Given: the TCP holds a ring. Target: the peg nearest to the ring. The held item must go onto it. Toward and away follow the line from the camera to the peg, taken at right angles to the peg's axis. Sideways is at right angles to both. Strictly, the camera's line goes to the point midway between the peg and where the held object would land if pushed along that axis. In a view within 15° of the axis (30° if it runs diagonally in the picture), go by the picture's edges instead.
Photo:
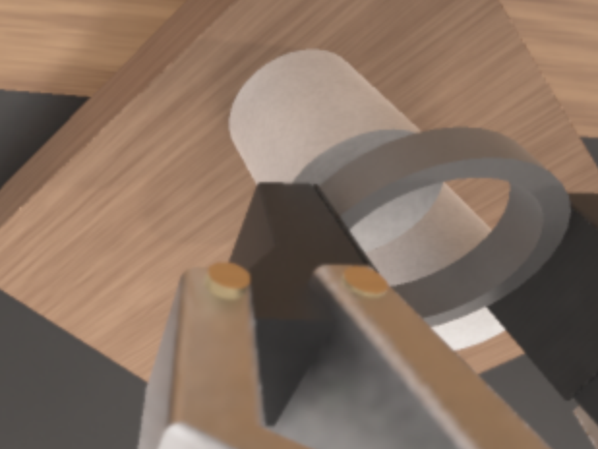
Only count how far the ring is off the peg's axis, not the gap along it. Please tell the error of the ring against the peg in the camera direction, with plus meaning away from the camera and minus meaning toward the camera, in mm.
+8.3 mm

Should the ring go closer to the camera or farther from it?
Closer

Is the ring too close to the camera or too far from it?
Too far

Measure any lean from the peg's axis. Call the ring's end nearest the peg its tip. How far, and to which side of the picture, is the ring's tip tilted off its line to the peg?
2.6° to the right

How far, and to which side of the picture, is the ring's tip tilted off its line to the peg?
2.6° to the right

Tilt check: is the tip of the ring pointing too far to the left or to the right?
right

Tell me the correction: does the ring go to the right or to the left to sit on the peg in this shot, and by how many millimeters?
To the left, 2.4 millimeters

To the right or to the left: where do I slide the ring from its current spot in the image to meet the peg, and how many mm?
To the left, 2.4 mm
